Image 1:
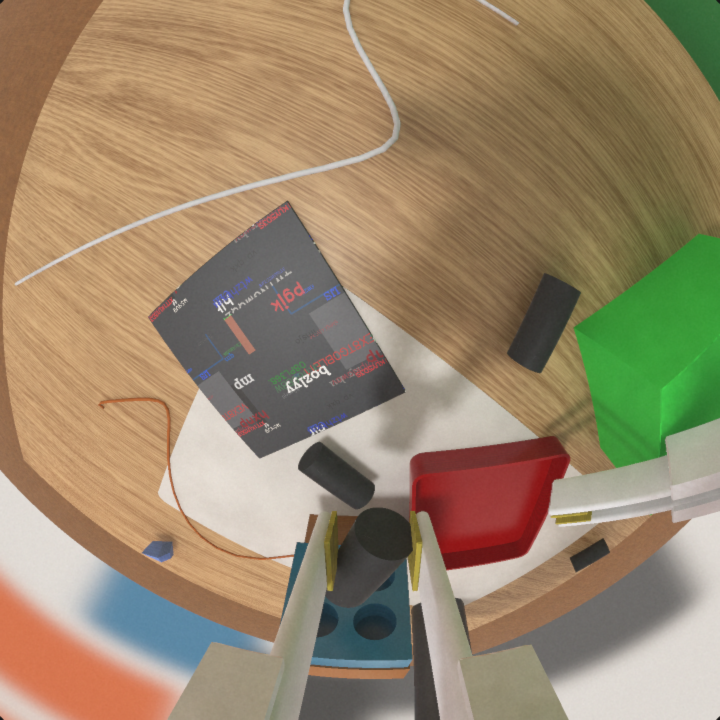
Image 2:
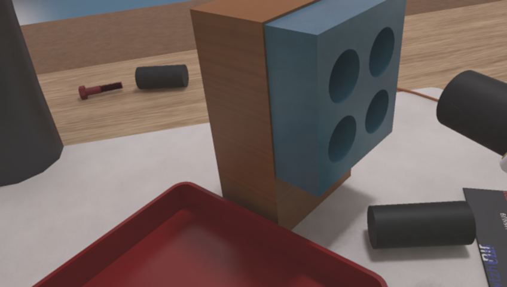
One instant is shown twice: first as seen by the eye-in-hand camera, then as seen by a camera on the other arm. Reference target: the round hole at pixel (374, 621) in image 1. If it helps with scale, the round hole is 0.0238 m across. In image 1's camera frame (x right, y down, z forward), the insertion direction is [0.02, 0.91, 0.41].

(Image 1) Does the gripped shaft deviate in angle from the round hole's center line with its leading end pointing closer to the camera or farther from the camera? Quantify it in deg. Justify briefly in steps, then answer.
Leading end at (345, 585)
30 mm back along its center line: (367, 557)
If it were straight, that would be at (341, 555)
The difference has a component of 1.2 px closer to the camera
At about 2.11 px/mm, that's 1.2 / 2.11 = 0.6 mm
Its tail end leans asin(0.6 / 30) = 1° that way, so its leading end points farther from the camera
So: 1 degree farther
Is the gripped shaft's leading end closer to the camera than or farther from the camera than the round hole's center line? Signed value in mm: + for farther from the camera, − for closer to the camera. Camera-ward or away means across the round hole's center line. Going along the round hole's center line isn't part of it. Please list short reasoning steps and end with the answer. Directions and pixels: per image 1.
Image 1: leading end at (345, 585), round hole at (374, 621)
Image 2: leading end at (458, 98), round hole at (344, 77)
Let g be the gap along the axis, d the offset away from image 1's camera, and s the offset to the right in image 1
s ≈ -13.3 mm
In image 1 it looks 16.9 mm out along the axis: 0.31 g + 0.95 d + 0.11 s = 16.9
In image 2 it looks 44.1 mm out along the axis: 0.88 g + 0.26 d - 0.4 s = 44.1
Solving: g = 42.4 mm, d = 5.5 mm
So: 5.5
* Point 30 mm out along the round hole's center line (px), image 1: (375, 603)
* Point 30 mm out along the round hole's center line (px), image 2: (412, 94)
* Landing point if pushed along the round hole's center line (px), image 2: (361, 74)
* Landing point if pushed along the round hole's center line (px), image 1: (350, 614)
